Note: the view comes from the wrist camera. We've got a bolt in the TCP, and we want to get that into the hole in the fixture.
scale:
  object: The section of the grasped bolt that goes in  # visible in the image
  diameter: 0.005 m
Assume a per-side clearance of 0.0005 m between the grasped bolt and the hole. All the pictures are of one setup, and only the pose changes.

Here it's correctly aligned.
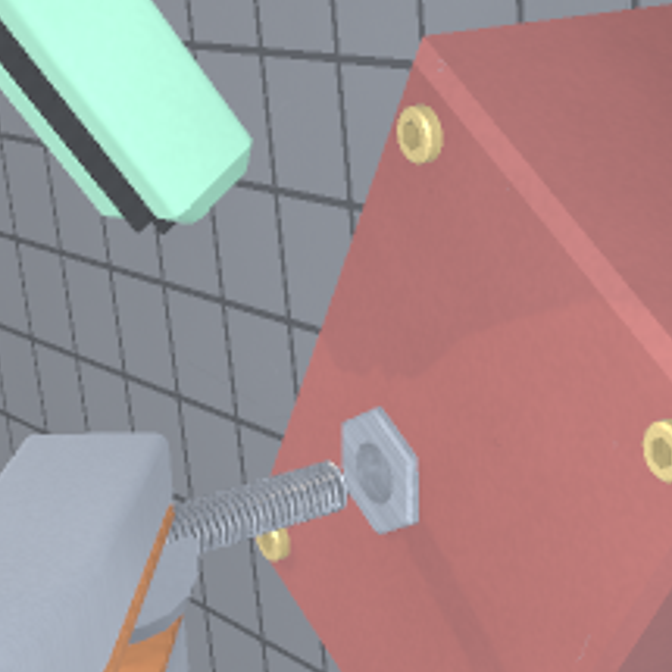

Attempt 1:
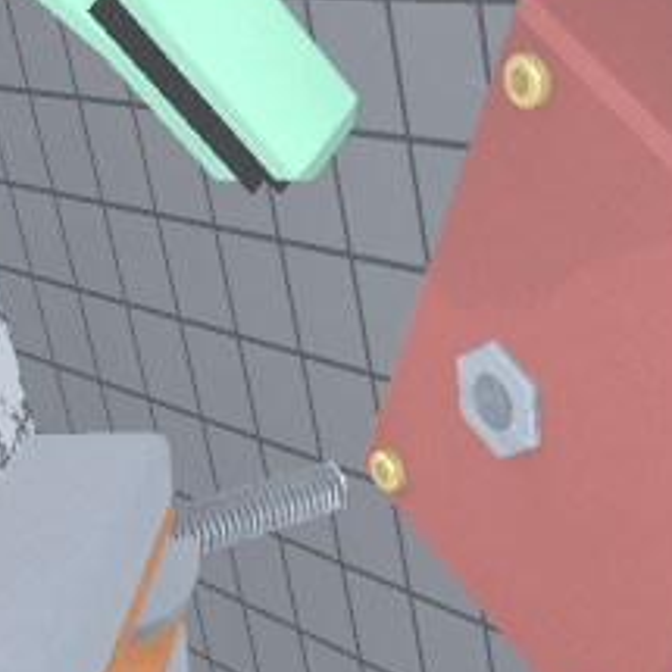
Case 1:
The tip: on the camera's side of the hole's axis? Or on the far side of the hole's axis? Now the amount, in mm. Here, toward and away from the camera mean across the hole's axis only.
0.8 mm to the camera's side
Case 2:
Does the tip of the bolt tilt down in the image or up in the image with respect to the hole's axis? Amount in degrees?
6° down
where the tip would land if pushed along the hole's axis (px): (501, 411)
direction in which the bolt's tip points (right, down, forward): [0.78, -0.27, 0.57]
